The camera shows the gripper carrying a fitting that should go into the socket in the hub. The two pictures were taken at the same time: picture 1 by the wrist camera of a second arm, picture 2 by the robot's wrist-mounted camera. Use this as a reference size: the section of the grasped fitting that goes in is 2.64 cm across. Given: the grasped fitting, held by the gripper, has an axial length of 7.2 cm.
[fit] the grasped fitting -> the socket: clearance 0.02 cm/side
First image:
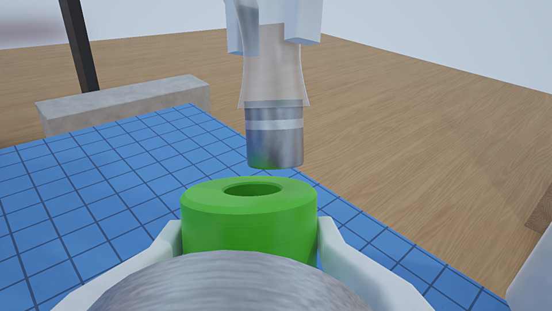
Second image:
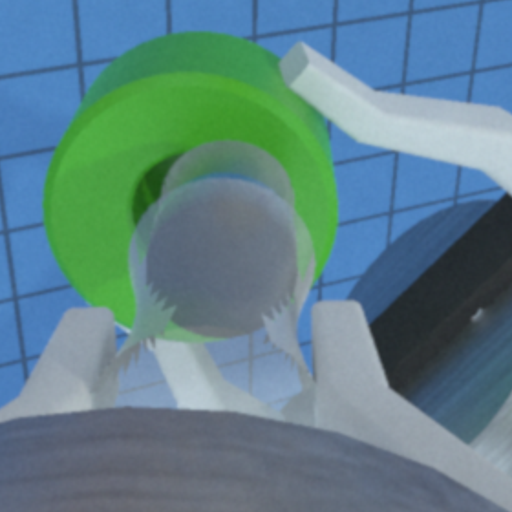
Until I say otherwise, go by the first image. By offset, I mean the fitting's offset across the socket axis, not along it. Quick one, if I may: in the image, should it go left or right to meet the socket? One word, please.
left
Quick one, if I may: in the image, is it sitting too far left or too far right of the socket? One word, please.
right
